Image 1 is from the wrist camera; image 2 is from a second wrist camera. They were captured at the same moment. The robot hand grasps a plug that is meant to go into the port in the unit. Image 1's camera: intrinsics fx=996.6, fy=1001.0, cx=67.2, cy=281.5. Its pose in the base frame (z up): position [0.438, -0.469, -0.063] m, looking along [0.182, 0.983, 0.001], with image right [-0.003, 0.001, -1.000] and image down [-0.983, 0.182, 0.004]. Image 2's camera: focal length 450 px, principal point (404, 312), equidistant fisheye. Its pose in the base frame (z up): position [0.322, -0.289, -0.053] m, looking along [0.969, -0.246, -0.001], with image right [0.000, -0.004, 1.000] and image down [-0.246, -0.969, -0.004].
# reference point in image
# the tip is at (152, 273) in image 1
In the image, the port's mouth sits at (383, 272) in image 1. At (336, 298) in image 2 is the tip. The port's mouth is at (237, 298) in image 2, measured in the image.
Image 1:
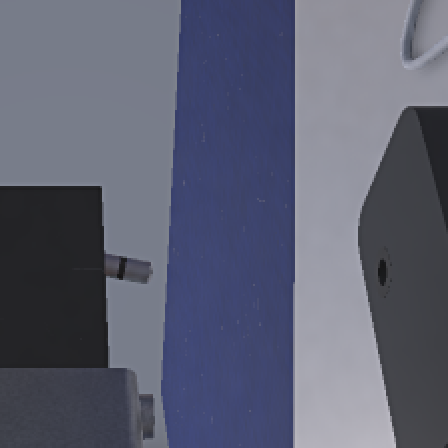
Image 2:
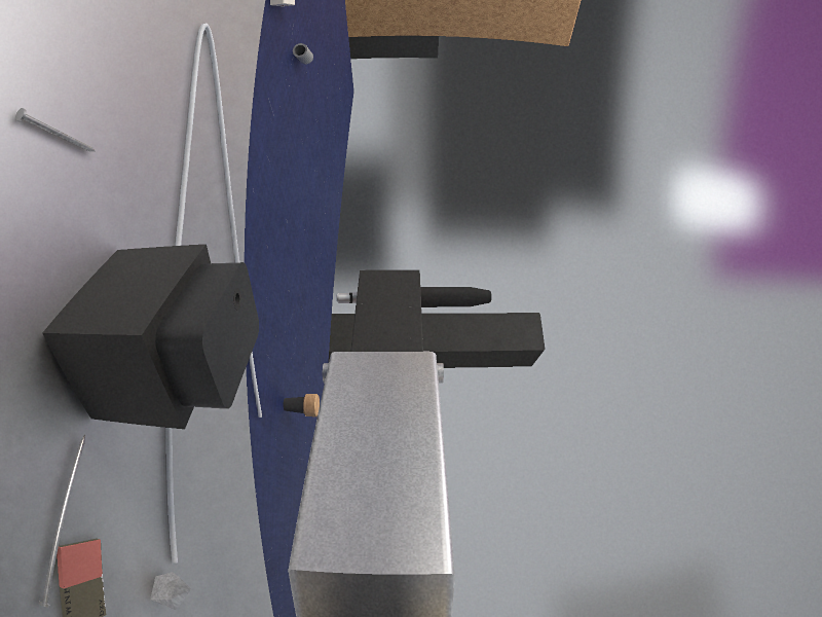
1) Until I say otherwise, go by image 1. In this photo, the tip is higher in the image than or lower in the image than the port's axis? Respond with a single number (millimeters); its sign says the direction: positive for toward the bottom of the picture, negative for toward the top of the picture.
0.1
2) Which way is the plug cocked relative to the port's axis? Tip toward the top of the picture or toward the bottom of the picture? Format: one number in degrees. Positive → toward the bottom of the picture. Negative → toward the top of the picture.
11
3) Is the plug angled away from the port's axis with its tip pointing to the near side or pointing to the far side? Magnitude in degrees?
0°
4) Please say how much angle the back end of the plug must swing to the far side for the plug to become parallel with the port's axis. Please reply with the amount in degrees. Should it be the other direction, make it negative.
0
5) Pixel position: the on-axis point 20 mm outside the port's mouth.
(252, 272)
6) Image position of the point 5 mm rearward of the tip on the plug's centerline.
(119, 267)
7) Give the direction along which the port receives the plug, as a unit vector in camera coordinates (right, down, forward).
[1.00, 0.00, 0.00]
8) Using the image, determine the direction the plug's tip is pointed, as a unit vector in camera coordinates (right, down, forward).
[0.98, 0.18, 0.00]
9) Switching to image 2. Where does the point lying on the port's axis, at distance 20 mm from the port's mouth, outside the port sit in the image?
(292, 298)
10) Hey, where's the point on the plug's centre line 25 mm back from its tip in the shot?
(410, 297)
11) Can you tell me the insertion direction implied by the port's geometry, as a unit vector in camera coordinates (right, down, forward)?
[-1.00, 0.00, 0.00]
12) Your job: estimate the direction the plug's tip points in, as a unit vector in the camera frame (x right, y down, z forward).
[-0.98, 0.02, -0.19]
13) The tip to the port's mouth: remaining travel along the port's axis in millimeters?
35.2 mm
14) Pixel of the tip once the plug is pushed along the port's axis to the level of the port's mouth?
(237, 299)
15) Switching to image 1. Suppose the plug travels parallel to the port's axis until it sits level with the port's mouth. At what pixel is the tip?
(383, 273)
